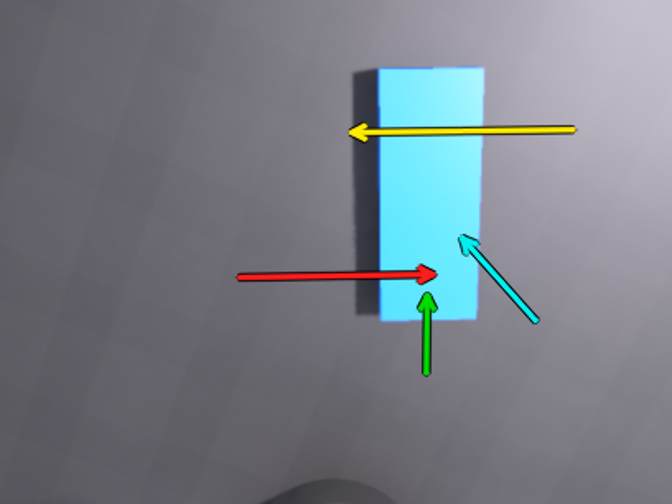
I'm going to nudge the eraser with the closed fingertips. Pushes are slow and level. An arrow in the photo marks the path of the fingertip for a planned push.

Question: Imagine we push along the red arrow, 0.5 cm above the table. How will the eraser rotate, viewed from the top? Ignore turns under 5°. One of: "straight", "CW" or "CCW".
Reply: CCW
